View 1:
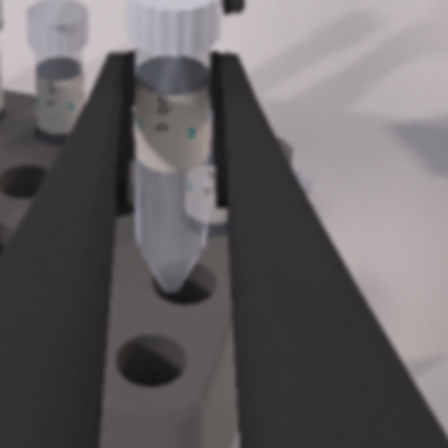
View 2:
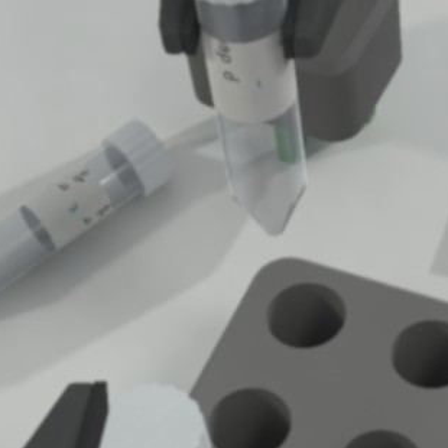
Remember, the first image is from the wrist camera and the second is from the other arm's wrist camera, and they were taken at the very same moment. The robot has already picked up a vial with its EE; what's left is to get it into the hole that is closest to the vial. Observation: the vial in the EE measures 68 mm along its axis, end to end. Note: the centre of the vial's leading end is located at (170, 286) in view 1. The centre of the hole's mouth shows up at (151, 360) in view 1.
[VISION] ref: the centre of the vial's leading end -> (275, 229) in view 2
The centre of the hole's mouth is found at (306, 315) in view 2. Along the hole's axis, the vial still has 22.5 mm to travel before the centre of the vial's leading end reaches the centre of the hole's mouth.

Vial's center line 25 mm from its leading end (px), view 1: (171, 187)
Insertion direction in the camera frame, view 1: [-0.01, 0.91, 0.42]
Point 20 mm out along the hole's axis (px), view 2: (296, 251)
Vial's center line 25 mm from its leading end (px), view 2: (260, 131)
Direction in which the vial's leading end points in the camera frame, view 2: [0.07, 0.62, 0.78]
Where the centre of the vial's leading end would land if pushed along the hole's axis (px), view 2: (287, 301)
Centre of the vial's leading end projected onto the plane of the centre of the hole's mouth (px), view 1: (169, 370)

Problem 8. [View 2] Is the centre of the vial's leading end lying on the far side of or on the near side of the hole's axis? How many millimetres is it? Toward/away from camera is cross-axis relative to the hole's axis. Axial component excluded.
3.8 mm to the far side

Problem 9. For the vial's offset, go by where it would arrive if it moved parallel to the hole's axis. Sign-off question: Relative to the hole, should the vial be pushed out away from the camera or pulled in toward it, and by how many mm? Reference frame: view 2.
In toward the camera, 3.8 mm

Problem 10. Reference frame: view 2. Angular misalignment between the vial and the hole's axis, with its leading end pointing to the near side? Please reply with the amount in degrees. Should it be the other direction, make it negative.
2

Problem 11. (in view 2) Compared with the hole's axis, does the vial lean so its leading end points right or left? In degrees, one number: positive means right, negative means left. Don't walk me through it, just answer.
-1
